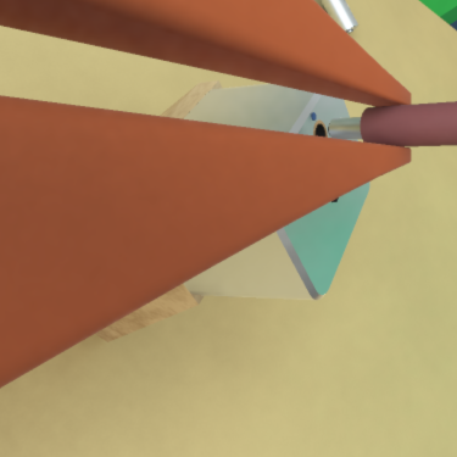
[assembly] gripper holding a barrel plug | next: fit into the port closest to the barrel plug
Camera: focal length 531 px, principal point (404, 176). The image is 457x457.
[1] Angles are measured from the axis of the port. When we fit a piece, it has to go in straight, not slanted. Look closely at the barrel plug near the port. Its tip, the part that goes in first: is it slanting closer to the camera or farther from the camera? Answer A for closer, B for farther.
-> B

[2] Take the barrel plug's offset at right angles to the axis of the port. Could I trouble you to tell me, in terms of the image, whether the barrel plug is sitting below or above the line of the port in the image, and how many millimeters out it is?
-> Above, 1.3 mm

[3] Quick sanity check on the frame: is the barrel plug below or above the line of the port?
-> Above

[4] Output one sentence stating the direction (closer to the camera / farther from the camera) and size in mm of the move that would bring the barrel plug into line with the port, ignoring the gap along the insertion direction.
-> Move it 2.9 mm farther from the camera.

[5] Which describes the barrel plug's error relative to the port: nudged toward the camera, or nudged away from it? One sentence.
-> It's nudged toward the camera.

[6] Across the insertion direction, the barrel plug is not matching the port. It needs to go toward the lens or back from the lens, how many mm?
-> Back from the lens, 2.9 mm.
